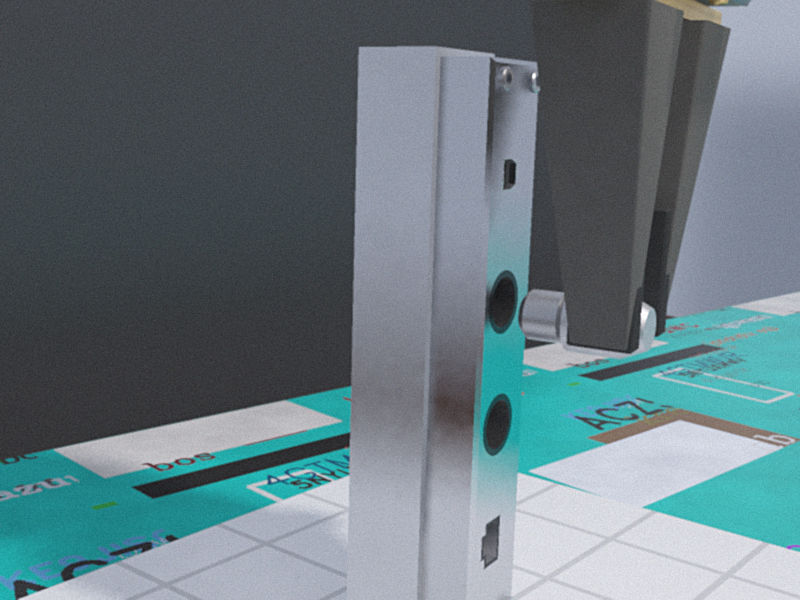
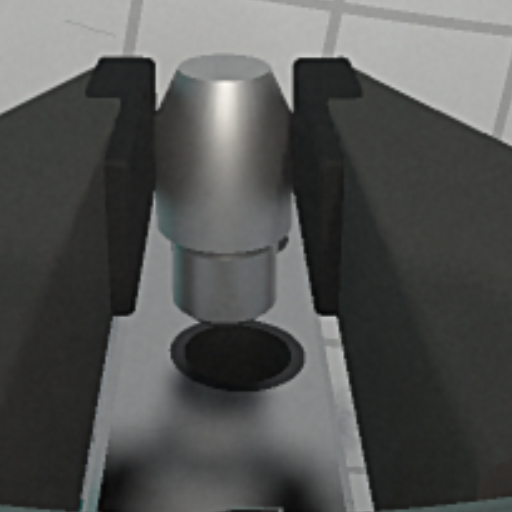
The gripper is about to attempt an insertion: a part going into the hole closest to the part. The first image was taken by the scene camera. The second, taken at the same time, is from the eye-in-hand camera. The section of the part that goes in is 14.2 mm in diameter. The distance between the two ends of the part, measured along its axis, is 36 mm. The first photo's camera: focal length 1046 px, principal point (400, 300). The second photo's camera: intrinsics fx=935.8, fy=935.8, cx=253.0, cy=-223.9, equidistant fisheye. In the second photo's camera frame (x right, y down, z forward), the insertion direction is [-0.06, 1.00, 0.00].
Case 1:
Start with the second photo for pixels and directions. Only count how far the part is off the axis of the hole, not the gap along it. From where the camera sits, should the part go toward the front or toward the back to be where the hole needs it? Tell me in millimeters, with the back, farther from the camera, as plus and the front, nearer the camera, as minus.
-2.6 mm
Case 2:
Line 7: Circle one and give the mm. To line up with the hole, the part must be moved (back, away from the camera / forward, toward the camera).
Forward, toward the camera, 2.6 mm
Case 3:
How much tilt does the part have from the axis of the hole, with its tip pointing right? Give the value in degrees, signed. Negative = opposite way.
3
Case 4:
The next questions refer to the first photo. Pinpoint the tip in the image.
(524, 313)
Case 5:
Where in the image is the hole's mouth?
(503, 302)
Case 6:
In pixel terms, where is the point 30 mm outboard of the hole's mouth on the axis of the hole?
(602, 315)
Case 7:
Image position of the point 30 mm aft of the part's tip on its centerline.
(627, 326)
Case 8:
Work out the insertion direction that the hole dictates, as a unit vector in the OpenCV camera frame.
[-0.84, -0.12, 0.52]
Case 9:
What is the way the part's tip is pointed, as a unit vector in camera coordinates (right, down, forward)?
[-0.87, -0.12, 0.47]
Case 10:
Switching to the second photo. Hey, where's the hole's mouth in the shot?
(237, 353)
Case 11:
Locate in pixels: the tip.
(224, 308)
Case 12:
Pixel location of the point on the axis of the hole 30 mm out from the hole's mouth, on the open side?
(251, 163)
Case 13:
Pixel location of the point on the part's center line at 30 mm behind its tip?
(224, 111)
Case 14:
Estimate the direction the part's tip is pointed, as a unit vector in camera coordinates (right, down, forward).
[-0.01, 1.00, -0.01]
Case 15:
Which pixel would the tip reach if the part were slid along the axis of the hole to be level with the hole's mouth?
(222, 342)
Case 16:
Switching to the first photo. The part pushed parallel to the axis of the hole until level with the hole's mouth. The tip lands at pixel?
(506, 310)
